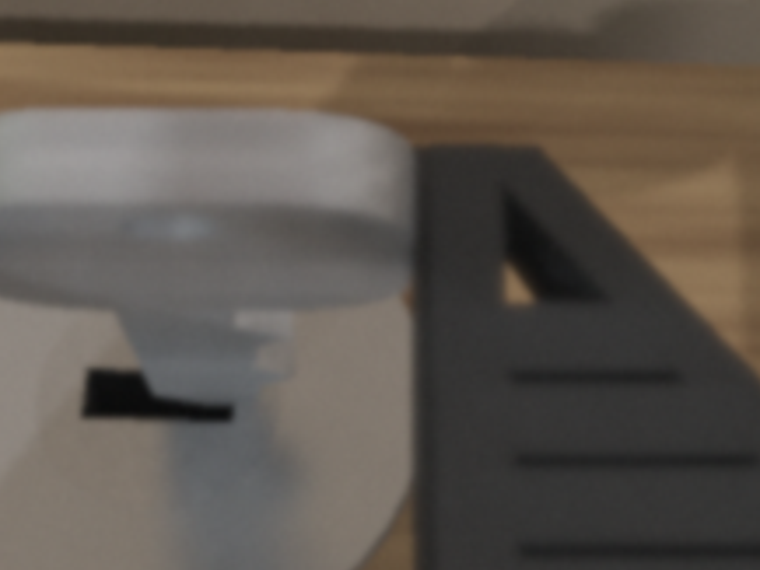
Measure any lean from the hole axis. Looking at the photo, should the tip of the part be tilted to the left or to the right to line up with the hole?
To the left.
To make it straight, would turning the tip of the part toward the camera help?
Yes
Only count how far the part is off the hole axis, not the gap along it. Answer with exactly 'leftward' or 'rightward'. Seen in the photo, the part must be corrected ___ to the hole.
leftward
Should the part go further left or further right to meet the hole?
left
